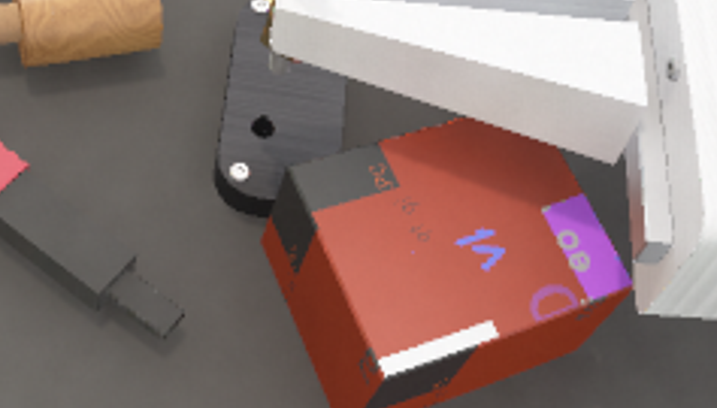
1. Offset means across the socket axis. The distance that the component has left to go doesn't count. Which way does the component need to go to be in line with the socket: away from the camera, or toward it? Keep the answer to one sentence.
It needs to go toward the camera.

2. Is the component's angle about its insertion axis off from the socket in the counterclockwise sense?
No.

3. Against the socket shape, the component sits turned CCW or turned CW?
CW
